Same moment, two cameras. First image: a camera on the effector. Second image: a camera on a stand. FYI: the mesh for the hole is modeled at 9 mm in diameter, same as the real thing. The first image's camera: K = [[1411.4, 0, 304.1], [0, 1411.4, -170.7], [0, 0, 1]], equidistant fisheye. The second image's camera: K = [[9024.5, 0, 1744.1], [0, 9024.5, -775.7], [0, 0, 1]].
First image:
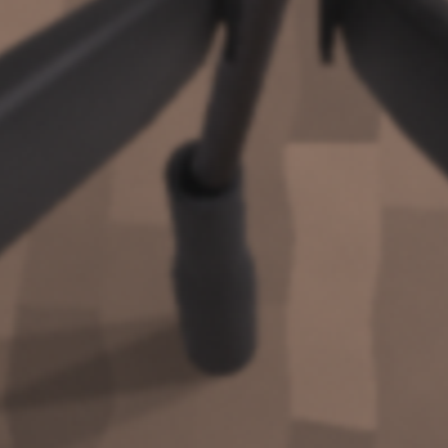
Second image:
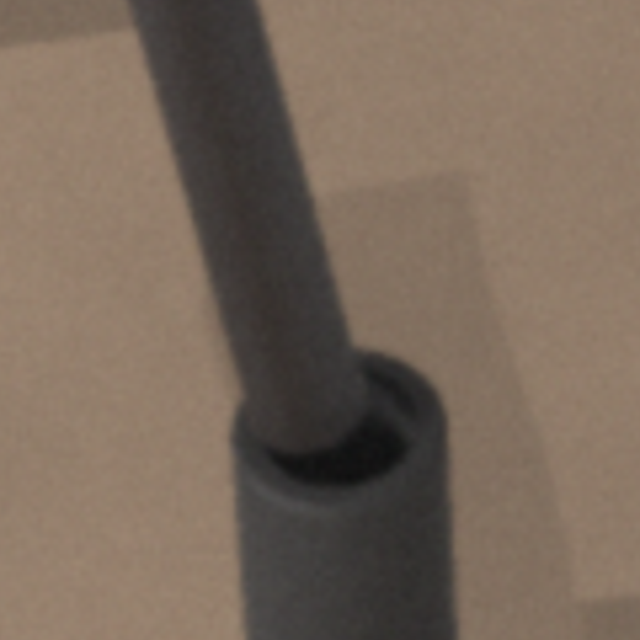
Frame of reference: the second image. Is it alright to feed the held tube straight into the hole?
Not yet. Swing the held tube's tail end 7° right and 2° away from the camera, pivoting on its leading end. Move the held tube 1.7 mm right. Then push it straight in.
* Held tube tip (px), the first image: (214, 167)
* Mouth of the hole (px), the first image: (204, 172)
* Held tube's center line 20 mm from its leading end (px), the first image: (230, 111)
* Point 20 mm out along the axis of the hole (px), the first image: (199, 119)
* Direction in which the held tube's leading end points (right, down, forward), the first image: [-0.16, 0.59, 0.79]
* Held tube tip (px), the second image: (307, 404)
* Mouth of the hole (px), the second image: (338, 426)
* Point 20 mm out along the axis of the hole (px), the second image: (325, 196)
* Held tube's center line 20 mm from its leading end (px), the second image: (246, 189)
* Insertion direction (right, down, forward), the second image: [-0.07, 0.73, 0.68]
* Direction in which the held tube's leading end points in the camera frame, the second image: [0.05, 0.69, 0.73]
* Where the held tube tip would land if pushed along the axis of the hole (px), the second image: (309, 431)
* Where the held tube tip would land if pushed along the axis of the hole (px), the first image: (215, 173)
